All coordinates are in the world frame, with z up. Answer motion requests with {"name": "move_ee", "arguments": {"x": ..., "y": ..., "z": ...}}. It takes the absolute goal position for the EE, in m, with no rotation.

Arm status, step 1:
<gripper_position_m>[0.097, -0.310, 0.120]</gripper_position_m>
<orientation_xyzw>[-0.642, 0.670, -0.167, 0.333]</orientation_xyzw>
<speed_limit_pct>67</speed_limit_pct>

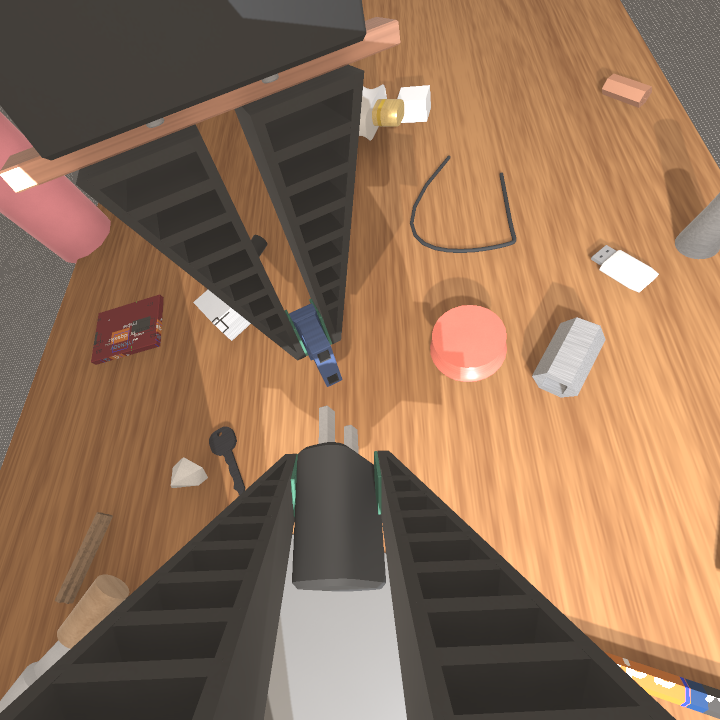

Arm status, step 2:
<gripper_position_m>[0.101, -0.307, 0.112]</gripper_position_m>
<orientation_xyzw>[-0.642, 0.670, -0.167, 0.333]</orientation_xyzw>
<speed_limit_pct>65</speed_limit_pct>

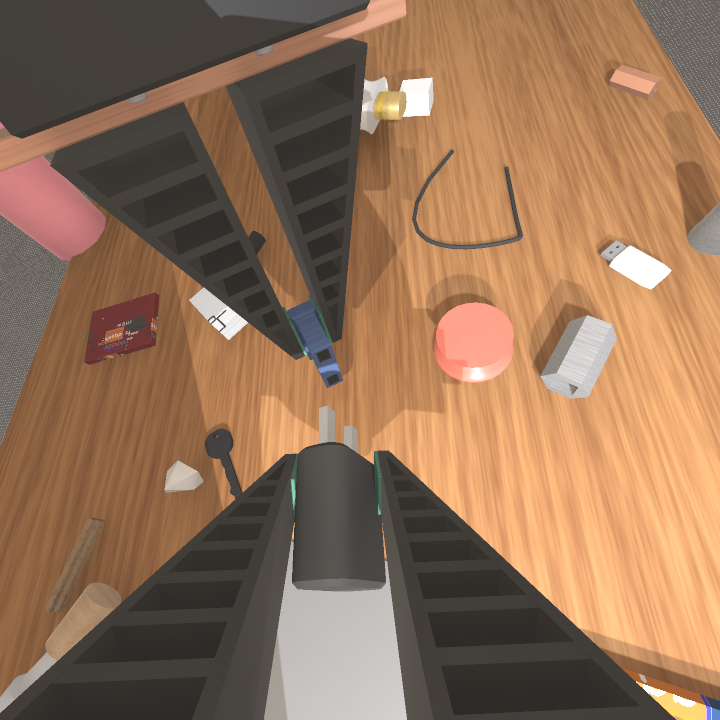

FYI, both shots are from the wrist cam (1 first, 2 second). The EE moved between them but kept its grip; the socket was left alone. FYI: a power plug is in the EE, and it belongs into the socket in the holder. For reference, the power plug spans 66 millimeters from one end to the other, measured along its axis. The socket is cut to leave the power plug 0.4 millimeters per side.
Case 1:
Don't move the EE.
{"name": "move_ee", "arguments": {"x": 0.101, "y": -0.307, "z": 0.112}}
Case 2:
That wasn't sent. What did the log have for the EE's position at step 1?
[0.097, -0.310, 0.120]
